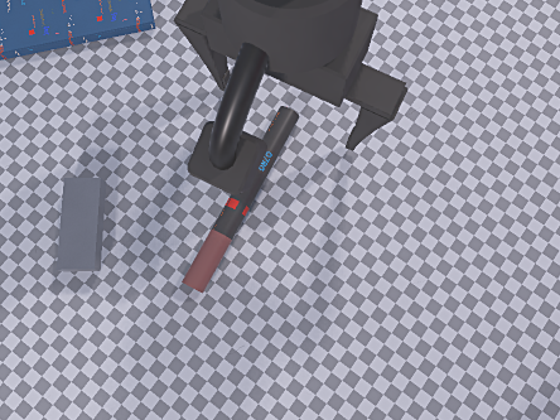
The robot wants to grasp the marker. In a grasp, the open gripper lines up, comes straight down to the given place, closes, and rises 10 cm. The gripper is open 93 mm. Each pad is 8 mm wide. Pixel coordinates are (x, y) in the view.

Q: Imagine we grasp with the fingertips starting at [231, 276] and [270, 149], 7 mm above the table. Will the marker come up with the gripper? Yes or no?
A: No
